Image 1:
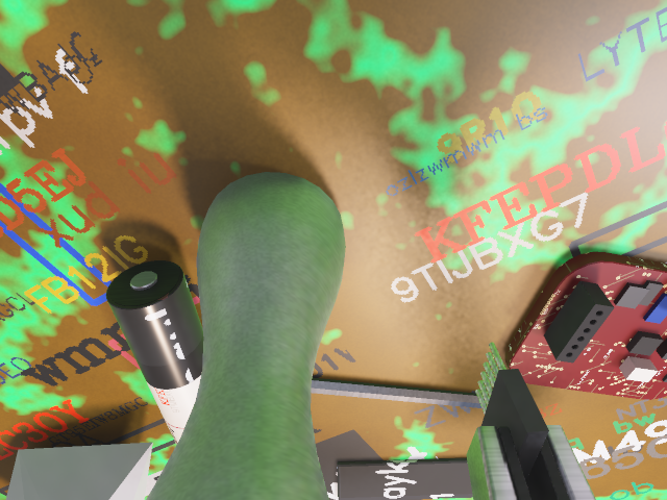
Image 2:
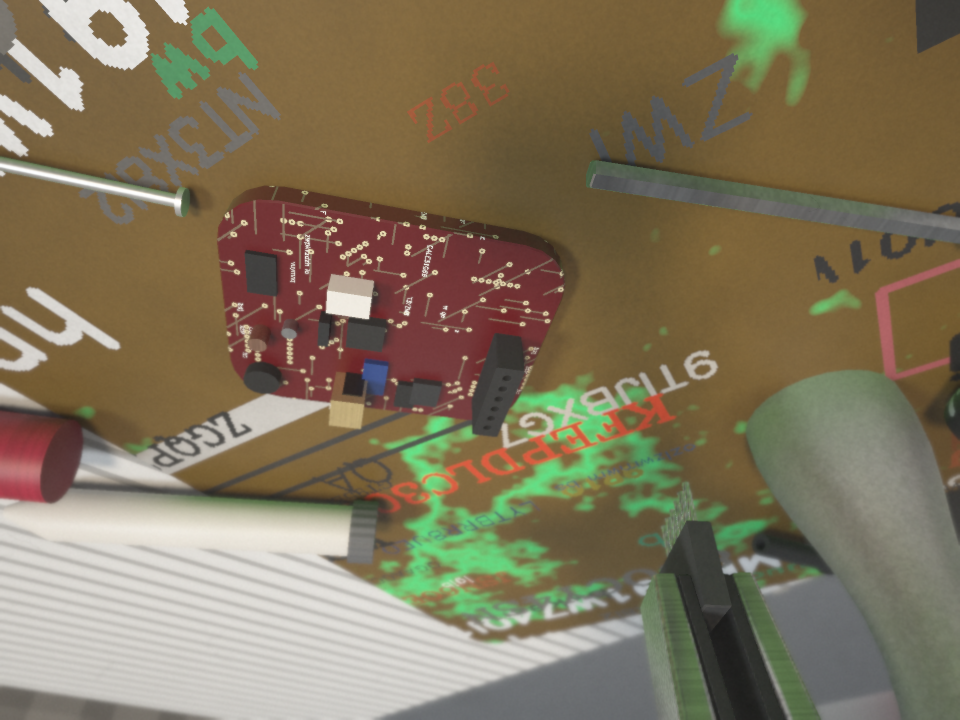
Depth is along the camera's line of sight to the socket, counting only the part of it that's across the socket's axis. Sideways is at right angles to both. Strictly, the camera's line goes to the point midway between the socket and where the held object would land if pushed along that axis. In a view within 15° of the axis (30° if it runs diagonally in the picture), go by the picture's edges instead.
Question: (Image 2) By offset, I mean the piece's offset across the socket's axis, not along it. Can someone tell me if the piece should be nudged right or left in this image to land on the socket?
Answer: It should be nudged left.
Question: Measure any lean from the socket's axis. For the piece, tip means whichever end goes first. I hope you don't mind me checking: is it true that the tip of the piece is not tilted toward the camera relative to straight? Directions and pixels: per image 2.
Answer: Yes
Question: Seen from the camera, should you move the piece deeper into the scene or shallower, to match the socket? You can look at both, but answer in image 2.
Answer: Shallower
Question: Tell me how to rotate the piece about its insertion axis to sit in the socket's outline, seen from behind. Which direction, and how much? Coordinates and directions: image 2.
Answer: Clockwise, 12 degrees
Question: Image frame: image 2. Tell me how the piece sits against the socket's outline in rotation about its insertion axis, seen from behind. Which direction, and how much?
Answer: Counterclockwise, 12 degrees
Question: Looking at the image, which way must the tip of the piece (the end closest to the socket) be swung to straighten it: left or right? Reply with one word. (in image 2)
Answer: left
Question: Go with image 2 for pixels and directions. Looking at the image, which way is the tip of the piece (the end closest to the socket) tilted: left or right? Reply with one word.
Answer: right
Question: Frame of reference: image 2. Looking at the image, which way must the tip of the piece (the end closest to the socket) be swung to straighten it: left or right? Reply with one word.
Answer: left
